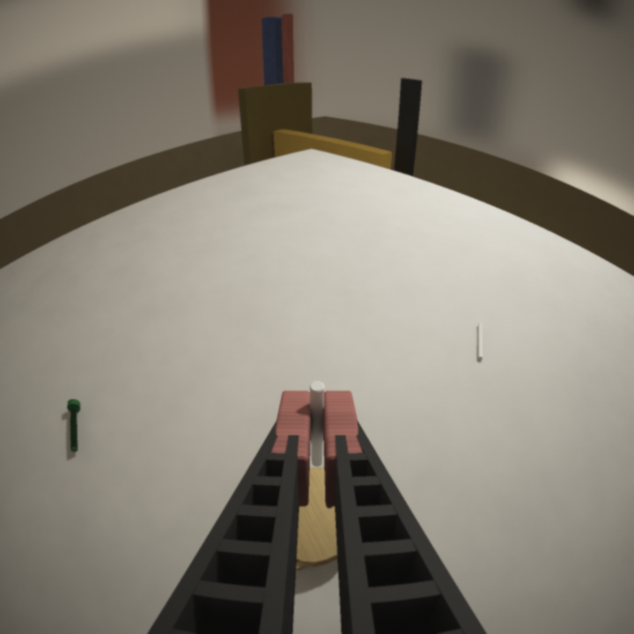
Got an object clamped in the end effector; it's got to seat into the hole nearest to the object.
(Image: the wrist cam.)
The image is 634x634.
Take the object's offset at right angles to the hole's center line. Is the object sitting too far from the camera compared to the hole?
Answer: No

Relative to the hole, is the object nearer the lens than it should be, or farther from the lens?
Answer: Nearer

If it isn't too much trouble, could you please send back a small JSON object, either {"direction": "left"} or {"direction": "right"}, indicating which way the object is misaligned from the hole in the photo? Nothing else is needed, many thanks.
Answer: {"direction": "left"}

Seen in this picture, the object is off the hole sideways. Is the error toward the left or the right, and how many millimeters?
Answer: Toward the left, 6.3 mm

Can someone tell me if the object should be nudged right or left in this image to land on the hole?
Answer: It should be nudged right.

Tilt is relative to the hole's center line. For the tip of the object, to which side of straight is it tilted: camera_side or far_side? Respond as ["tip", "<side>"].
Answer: ["tip", "camera_side"]
